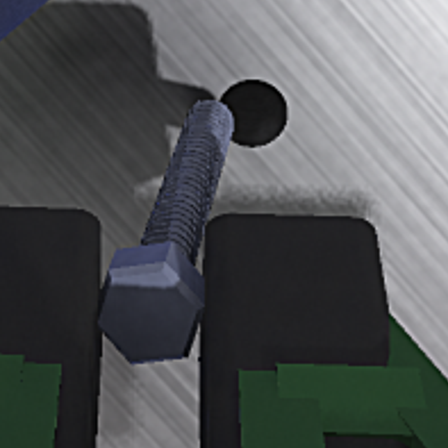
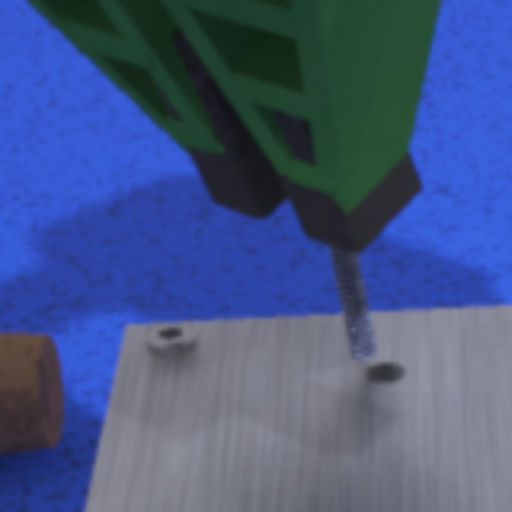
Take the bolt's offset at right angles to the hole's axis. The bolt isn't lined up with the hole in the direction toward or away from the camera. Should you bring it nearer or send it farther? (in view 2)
Nearer

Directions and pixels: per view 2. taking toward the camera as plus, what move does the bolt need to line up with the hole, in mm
+1.8 mm

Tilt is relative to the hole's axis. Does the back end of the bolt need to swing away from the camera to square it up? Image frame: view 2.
No

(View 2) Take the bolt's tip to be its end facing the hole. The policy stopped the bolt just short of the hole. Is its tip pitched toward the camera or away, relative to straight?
Its tip is pitched toward the camera.

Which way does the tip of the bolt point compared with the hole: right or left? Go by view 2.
Right

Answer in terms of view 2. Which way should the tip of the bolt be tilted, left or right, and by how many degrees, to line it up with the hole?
Left, 6 degrees

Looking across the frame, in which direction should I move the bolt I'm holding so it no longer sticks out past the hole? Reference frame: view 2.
To the right.

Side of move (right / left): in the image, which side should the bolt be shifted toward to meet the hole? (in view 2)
Right

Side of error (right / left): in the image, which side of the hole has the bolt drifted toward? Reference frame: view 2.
Left
